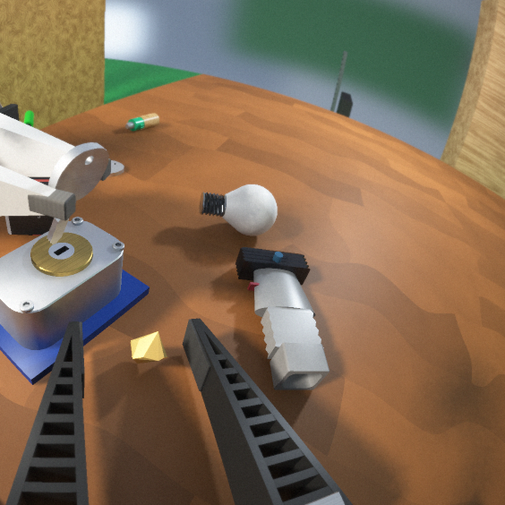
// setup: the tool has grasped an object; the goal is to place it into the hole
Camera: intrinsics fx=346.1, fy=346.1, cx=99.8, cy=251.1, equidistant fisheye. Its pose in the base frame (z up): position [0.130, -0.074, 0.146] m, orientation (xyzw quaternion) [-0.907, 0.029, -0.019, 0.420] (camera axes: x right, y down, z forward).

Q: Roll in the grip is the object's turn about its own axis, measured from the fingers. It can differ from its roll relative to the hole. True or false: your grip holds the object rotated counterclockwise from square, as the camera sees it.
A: False
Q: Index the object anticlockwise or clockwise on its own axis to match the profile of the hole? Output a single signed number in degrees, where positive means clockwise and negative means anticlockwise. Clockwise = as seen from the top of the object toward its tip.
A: 1
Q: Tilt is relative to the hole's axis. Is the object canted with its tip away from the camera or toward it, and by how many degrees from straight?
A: Tip away from the camera, 9°
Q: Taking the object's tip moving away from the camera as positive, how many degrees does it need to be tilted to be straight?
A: -9°
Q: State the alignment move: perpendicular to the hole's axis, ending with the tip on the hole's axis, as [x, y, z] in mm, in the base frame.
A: [3.3, 8.3, 0.0]
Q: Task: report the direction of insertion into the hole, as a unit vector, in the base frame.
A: [0.00, 0.00, -1.00]
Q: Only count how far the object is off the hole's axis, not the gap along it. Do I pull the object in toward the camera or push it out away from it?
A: Push it out away from the camera, 8.0 mm.
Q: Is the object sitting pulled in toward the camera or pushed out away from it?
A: Pulled in toward the camera, 8.0 mm.
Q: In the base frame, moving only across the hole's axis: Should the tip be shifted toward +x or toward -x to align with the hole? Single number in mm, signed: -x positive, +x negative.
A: -3.3
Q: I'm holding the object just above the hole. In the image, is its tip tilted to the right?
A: No
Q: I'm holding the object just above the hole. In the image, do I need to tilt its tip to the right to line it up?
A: Yes
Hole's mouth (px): [61, 250]
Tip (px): [52, 241]
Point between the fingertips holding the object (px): [90, 186]
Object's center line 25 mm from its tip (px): [68, 200]
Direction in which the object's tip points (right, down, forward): [-0.35, 0.65, 0.67]
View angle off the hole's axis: 50 deg
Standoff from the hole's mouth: 12.3 mm
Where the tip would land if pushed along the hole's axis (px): [54, 262]
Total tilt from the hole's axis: 21 deg
